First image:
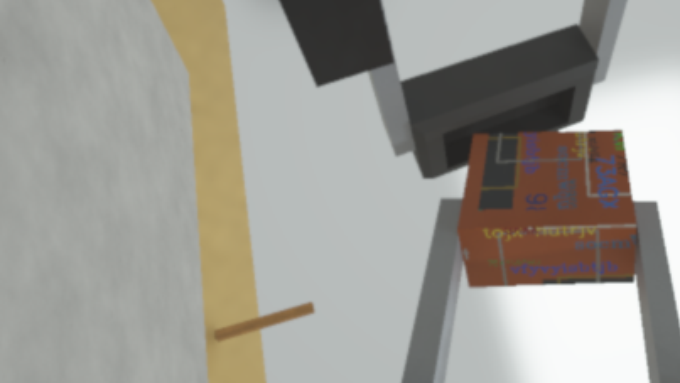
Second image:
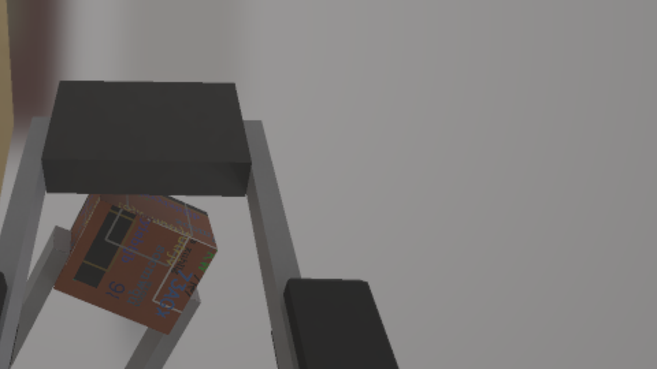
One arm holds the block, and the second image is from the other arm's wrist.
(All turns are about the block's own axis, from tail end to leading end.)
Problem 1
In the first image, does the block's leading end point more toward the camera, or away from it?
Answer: away
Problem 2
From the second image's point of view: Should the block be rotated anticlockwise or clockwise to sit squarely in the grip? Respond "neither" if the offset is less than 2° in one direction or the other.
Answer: anticlockwise
